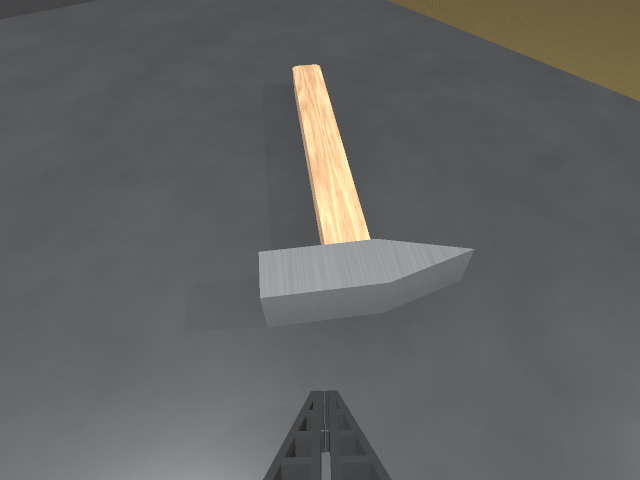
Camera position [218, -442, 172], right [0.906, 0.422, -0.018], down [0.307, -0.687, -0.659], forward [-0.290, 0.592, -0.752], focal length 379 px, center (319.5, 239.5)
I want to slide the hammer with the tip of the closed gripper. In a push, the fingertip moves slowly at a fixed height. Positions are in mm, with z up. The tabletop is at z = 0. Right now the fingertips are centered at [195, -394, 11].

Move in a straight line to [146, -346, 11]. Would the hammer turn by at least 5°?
Yes.

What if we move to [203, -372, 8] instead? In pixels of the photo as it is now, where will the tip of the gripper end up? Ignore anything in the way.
[361, 364]
